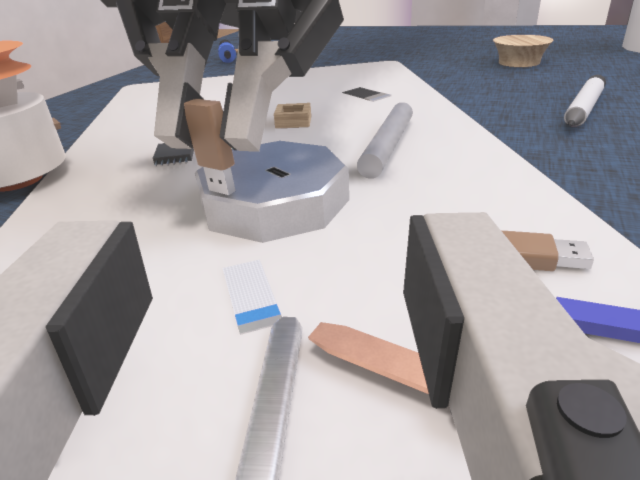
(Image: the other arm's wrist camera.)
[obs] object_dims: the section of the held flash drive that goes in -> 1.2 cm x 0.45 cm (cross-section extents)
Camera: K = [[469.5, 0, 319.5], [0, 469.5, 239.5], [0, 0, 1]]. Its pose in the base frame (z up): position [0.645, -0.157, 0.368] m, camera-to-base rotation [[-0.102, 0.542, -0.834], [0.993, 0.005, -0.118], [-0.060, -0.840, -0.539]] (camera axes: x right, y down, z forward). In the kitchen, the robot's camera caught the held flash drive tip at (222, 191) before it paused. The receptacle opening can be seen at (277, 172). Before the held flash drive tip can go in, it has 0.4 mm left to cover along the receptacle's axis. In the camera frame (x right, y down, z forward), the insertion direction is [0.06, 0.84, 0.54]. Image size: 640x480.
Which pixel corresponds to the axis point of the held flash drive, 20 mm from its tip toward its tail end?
(212, 146)
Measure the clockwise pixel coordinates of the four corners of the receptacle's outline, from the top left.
(265, 170), (273, 167), (290, 174), (281, 177)
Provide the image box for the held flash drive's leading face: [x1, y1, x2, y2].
[208, 186, 236, 195]
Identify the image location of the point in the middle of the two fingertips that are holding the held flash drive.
(207, 143)
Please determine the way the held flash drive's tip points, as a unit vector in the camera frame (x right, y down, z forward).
[0.10, 0.85, 0.52]
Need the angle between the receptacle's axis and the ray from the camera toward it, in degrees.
66
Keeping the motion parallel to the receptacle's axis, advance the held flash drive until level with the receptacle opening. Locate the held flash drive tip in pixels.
(222, 191)
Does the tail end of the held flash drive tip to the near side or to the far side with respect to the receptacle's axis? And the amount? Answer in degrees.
2° to the far side
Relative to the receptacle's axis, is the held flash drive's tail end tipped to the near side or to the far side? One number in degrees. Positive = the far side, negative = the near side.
2
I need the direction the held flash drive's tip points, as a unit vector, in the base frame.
[0.02, 0.04, -1.00]
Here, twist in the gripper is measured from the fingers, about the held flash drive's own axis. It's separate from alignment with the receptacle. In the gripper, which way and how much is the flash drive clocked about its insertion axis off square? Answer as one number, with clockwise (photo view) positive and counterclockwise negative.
21°
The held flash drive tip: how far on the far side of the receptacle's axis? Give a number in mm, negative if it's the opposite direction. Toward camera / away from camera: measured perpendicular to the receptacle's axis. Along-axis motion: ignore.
-12.8
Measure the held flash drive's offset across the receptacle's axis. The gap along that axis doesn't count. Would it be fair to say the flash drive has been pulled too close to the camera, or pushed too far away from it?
pulled
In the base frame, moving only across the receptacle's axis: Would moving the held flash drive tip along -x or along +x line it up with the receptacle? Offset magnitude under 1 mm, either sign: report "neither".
-x
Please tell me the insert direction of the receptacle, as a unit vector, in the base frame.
[0.00, 0.00, -1.00]
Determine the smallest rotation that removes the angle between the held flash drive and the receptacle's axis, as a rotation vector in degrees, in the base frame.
[-2, 1, 0]
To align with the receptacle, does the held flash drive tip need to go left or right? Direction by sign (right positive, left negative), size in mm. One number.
25.4
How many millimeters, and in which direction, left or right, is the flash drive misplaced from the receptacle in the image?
25.4 mm, left
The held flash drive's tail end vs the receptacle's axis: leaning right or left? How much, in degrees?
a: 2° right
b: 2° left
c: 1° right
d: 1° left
b
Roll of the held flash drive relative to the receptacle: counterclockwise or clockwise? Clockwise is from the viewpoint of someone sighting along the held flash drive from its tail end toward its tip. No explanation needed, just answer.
Counterclockwise
